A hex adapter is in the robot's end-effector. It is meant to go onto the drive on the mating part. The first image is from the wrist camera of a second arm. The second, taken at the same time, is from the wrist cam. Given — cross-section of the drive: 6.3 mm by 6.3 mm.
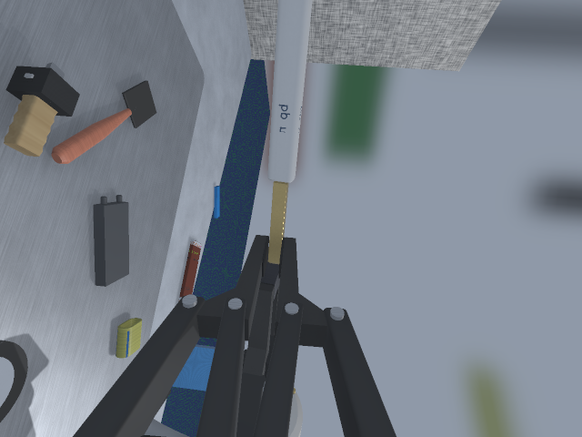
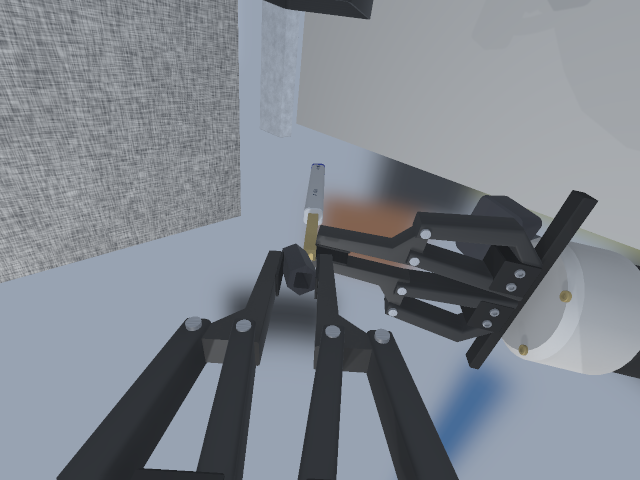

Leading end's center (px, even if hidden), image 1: (275, 257)
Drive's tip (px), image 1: (274, 261)
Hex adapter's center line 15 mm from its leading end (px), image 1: (267, 282)
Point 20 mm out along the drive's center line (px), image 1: (272, 293)
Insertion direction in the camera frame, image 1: [0.09, -0.92, -0.38]
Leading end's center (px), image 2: (293, 256)
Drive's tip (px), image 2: (309, 256)
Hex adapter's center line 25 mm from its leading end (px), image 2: (302, 279)
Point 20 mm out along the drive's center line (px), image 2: (306, 282)
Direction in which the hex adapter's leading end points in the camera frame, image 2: [-0.23, -0.32, 0.92]
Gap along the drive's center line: 2.0 mm
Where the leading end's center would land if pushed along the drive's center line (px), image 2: (293, 253)
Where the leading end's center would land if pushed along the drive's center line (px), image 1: (276, 254)

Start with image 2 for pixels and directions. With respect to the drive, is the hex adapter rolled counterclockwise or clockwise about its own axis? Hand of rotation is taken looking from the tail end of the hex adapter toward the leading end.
Clockwise

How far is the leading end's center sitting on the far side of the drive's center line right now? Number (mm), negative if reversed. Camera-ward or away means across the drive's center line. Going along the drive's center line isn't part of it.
-0.4

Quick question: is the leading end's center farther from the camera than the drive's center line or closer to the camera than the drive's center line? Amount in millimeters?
Closer, 0.4 mm

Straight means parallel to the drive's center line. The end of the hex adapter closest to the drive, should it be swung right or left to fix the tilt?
It should be swung right.

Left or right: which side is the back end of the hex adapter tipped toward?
Right

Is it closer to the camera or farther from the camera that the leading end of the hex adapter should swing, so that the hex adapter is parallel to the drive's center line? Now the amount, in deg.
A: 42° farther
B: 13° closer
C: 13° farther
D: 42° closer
B

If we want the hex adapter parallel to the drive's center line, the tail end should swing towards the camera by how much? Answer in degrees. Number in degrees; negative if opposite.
-13

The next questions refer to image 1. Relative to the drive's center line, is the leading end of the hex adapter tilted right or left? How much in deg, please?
Right, 14°
